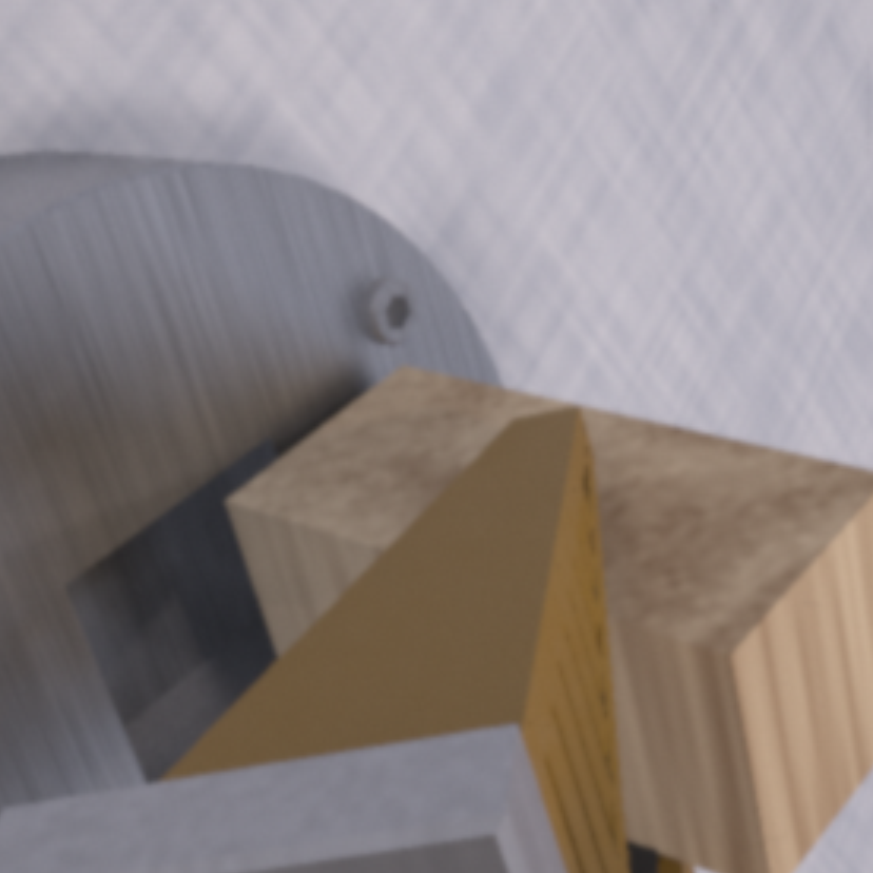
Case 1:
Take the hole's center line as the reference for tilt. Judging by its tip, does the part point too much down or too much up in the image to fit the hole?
up
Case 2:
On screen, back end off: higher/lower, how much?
Lower, 2°
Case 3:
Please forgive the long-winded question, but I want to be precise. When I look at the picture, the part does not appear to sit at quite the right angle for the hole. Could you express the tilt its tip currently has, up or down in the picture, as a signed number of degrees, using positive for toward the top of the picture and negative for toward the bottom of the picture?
+2°
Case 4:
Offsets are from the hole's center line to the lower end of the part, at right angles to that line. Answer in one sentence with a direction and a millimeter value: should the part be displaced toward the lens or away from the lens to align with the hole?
It should be displaced 11.4 mm toward the lens.
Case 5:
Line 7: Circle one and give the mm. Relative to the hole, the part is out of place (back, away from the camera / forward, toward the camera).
Back, away from the camera, 11.4 mm
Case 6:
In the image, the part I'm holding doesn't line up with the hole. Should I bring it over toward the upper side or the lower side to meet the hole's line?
lower
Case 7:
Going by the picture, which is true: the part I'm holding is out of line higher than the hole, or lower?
higher
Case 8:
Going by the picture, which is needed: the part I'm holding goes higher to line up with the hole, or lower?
lower
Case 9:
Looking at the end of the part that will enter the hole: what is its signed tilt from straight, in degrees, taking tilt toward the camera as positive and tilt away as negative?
2°
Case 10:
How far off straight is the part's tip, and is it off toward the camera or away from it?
2°, toward the camera
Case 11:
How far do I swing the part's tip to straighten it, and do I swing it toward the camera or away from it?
2°, away from the camera
